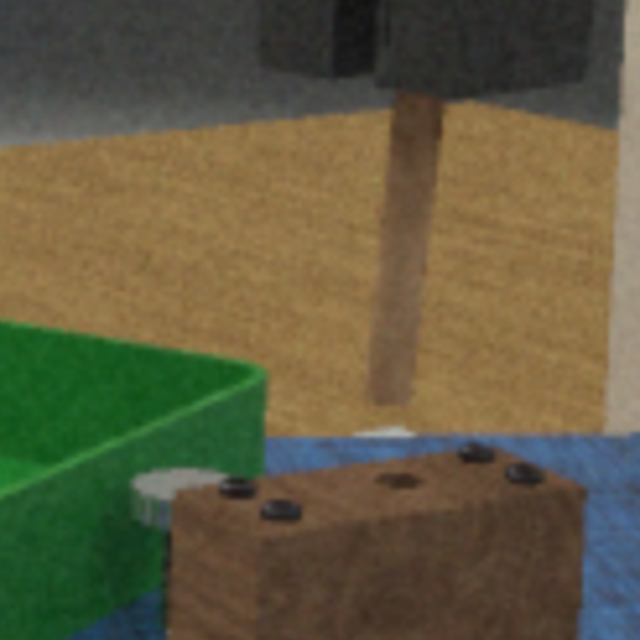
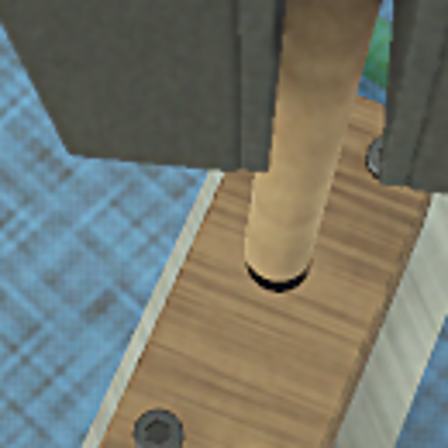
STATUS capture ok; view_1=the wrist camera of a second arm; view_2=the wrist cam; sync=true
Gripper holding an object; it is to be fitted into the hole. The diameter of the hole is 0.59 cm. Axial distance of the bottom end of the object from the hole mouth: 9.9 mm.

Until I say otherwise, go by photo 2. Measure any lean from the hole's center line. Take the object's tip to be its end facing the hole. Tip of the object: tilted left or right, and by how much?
Left by 4°
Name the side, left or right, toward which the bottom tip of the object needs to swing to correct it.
right
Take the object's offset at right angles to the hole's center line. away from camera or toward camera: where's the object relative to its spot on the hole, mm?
toward camera, 3 mm
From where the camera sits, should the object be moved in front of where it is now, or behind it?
behind
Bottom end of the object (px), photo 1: (386, 399)
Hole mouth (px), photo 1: (399, 480)
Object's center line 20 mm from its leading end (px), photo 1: (405, 224)
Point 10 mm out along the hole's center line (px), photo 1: (403, 393)
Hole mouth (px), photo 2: (278, 261)
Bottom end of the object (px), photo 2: (277, 249)
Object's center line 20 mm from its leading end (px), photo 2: (303, 129)
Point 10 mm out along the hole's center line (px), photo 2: (281, 215)
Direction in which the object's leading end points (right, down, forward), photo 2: [-0.11, 0.26, 0.96]
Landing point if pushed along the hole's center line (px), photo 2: (275, 292)
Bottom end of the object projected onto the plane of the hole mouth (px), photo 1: (382, 485)
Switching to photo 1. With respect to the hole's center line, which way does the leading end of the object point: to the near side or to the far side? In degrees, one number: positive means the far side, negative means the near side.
+1
